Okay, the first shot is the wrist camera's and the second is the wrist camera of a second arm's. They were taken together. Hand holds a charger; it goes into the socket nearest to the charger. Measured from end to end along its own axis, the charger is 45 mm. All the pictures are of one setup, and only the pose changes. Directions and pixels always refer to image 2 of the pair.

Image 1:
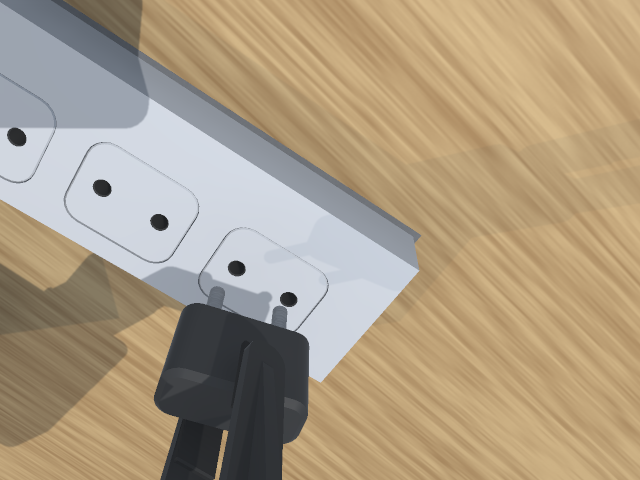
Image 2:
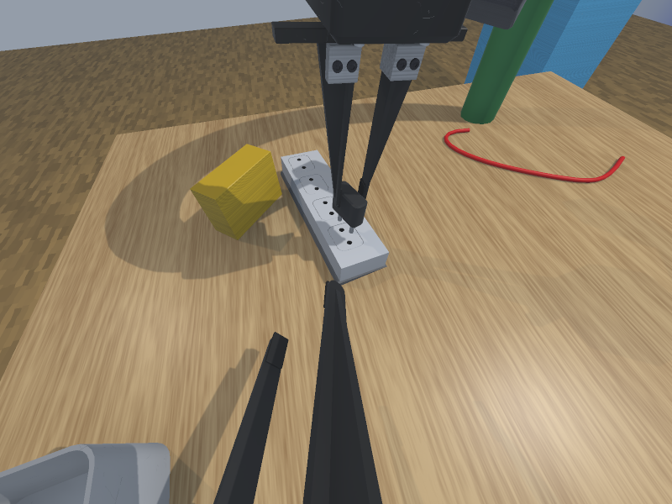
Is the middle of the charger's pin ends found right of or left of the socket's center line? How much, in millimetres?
Left, 1.4 mm
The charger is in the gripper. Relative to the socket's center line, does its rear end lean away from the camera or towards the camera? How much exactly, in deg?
Towards, 3°
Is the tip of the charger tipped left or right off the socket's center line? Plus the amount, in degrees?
Left, 2°
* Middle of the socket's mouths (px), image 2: [345, 236]
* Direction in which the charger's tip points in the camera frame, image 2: [-0.08, 0.56, 0.83]

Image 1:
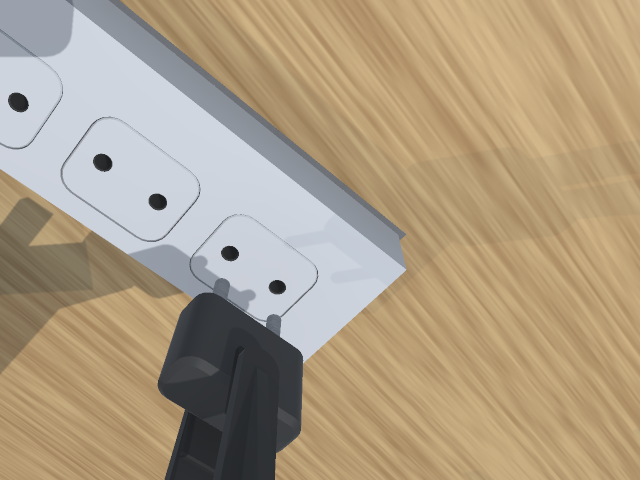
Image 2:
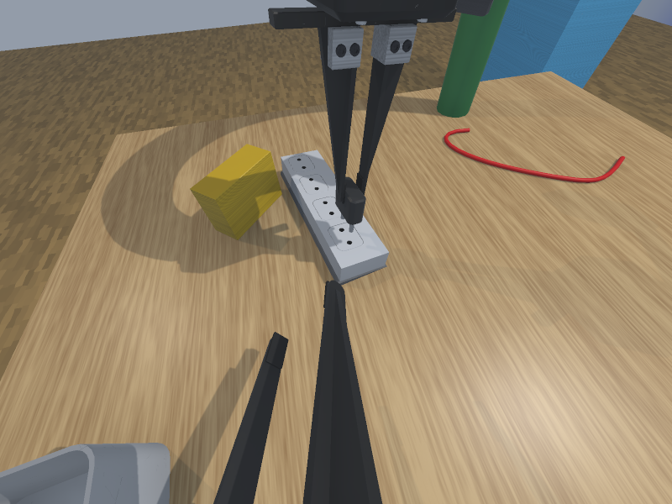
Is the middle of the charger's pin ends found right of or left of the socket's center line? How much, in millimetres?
0.0 mm
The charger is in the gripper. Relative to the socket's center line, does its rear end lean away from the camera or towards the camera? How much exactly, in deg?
0°
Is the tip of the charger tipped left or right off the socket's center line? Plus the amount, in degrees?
0°
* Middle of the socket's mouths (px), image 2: [345, 236]
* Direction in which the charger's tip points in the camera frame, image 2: [-0.06, 0.61, 0.79]
